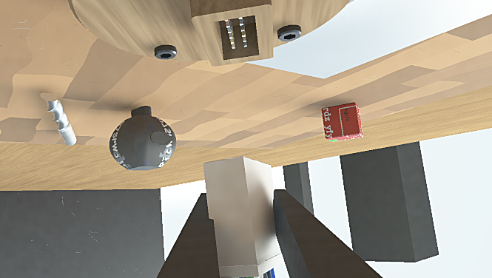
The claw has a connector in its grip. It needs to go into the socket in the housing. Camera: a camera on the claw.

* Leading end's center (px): (239, 163)
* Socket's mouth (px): (237, 40)
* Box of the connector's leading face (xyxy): [202, 155, 270, 169]
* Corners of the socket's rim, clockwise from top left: (210, 22), (254, 15), (259, 55), (223, 60)
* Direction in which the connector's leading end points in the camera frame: [-0.11, -0.98, 0.18]
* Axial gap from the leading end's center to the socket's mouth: 28 mm
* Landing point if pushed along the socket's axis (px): (227, 41)
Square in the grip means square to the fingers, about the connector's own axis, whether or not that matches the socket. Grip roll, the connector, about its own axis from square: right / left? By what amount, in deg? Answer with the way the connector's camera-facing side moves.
24 degrees left
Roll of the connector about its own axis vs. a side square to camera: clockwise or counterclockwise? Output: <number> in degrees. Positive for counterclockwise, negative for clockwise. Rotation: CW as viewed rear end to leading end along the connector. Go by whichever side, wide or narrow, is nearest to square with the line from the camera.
18
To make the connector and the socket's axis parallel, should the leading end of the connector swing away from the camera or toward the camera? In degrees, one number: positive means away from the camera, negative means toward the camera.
0
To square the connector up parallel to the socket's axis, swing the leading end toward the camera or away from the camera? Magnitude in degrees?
0 degrees
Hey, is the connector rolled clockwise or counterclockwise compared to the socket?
Counterclockwise
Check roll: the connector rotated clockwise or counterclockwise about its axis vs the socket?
Counterclockwise
